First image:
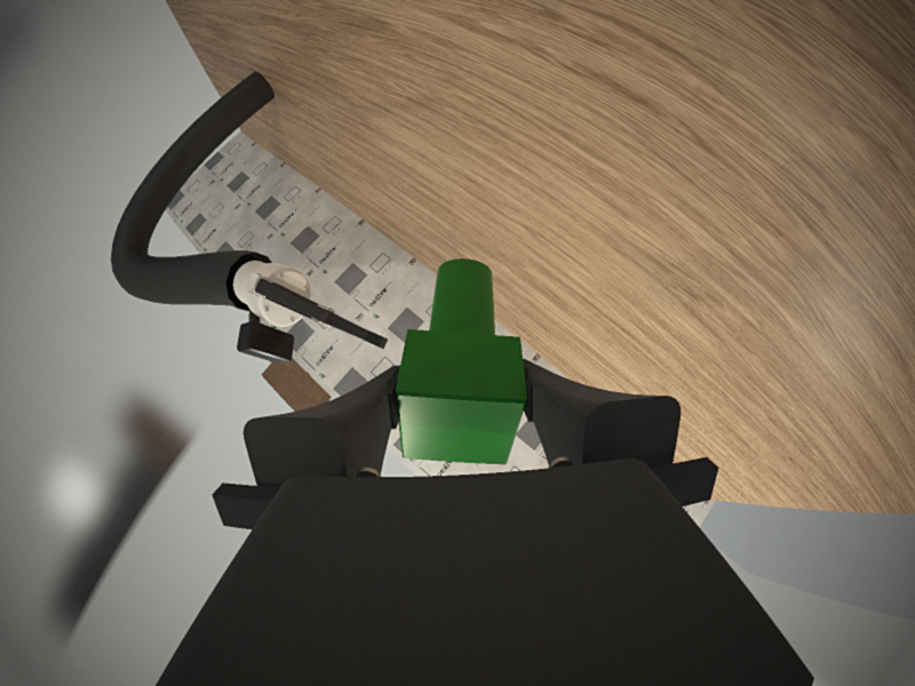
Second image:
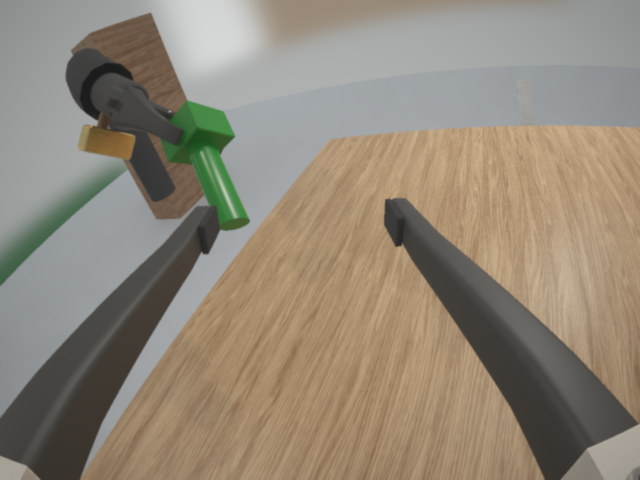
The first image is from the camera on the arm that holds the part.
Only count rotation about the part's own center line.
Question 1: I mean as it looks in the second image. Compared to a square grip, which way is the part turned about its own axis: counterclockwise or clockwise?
Counterclockwise
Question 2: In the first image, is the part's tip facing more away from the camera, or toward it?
Away
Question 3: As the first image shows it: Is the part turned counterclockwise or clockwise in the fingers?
Clockwise
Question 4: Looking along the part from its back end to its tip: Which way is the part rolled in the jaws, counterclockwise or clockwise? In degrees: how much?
Clockwise, 6°
